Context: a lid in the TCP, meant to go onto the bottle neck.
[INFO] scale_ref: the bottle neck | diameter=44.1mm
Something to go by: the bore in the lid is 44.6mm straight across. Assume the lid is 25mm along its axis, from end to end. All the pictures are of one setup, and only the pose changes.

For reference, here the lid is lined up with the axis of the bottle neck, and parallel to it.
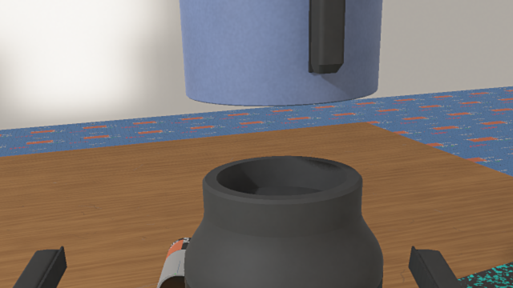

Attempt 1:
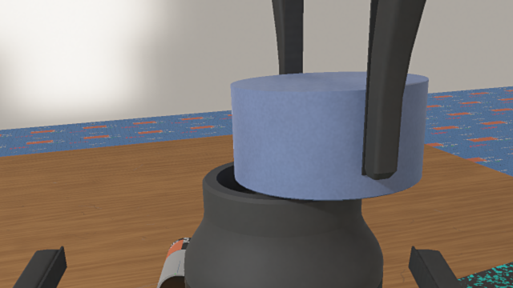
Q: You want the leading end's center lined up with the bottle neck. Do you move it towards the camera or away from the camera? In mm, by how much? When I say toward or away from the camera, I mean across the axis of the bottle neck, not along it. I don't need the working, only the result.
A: 2 mm away

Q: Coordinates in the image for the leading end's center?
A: (325, 173)

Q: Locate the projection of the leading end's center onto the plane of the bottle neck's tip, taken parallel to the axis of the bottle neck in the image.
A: (325, 176)

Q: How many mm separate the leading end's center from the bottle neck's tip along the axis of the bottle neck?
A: 1 mm
